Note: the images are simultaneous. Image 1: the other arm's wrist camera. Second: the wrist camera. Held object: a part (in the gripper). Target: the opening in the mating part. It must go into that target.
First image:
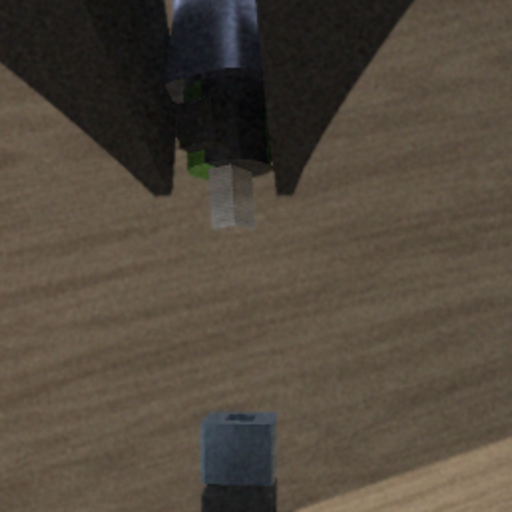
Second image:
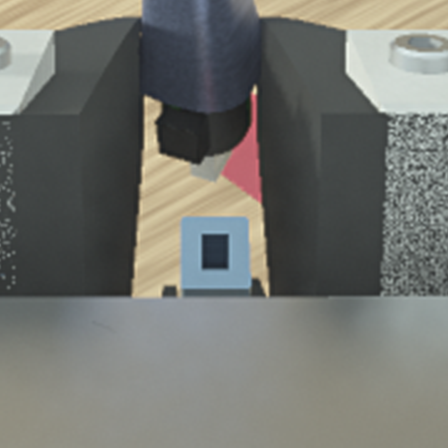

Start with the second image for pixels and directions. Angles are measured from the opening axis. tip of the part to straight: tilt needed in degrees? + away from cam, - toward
+5°
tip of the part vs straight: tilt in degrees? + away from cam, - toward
-5°
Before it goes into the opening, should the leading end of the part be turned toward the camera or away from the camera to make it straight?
away
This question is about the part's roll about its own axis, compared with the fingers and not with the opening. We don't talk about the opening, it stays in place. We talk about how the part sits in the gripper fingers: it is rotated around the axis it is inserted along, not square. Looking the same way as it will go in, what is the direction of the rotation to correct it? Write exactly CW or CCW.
CCW
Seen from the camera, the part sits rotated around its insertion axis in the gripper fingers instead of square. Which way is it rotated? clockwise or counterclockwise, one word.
clockwise
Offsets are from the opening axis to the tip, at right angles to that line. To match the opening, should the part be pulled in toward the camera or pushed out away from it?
Pushed out
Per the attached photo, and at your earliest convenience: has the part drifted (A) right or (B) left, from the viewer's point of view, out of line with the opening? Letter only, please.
B
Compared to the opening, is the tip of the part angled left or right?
Right.
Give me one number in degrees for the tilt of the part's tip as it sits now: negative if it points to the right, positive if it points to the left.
-4°
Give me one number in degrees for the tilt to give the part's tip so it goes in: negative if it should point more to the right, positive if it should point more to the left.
+4°
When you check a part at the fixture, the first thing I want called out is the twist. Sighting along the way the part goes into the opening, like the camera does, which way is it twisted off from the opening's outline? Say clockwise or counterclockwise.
clockwise
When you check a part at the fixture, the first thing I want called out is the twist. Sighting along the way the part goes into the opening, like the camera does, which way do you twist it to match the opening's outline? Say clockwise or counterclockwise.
counterclockwise
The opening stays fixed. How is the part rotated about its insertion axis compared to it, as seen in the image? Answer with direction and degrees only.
clockwise 24 degrees
